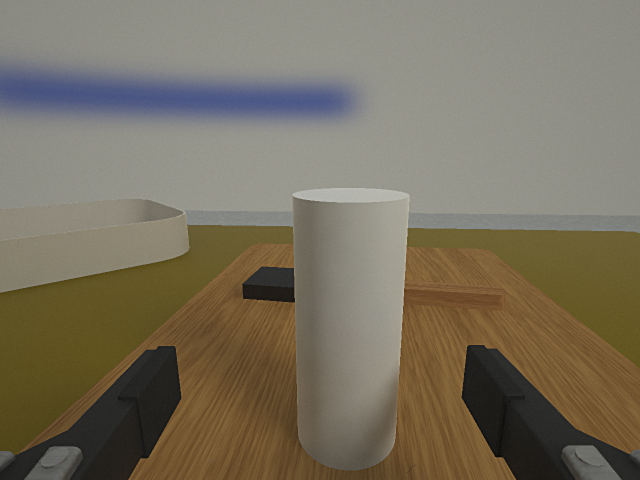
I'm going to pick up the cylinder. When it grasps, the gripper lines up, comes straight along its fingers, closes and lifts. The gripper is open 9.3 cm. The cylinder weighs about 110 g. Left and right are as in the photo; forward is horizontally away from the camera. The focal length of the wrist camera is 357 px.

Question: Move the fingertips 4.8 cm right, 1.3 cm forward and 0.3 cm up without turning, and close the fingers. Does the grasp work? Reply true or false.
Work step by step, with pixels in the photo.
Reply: Open fingertips: (326, 342) and (585, 342)
Their height above the table: 4.4 cm
Way in: a finger hits the cylinder at (324, 332).
Answer: false
